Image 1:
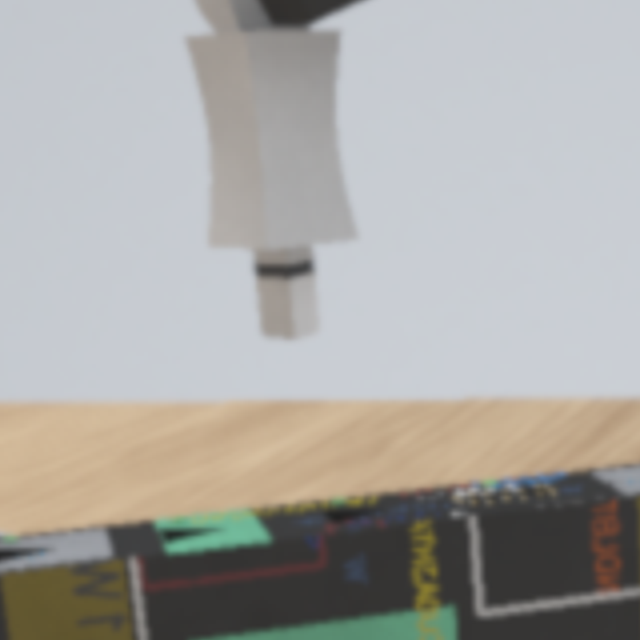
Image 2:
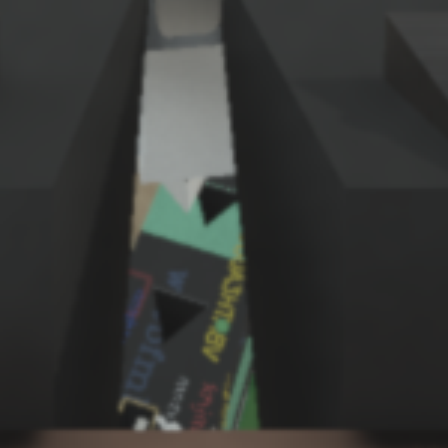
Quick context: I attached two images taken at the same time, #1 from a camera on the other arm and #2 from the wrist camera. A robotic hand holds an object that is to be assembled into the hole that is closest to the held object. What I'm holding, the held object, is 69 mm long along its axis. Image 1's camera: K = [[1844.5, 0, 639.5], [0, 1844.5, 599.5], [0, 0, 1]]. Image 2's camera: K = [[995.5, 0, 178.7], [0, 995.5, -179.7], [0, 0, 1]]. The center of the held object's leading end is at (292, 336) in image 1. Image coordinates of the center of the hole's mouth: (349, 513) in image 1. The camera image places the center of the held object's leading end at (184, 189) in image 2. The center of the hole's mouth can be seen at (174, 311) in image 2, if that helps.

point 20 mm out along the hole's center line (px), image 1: (334, 359)
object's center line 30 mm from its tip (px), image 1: (268, 87)
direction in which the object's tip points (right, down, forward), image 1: [0.05, 0.96, 0.27]
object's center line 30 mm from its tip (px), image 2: (183, 43)
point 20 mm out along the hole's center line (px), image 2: (174, 233)
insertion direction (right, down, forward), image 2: [0.00, 0.83, 0.56]
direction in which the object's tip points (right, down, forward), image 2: [0.01, 0.83, 0.55]
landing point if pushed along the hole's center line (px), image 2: (183, 281)
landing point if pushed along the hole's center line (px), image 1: (310, 518)
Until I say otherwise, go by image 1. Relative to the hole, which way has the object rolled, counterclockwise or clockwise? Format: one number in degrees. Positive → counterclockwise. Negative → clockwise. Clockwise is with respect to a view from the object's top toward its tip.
25.3
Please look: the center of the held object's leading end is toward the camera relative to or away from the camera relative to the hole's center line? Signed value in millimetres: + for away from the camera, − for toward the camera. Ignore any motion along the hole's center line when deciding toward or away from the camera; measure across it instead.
-1.0
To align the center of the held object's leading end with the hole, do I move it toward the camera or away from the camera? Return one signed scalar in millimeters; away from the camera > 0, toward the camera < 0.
1.0
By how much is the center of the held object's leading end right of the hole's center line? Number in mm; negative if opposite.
-5.0
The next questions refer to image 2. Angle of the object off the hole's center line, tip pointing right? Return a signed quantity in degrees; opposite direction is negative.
0.4
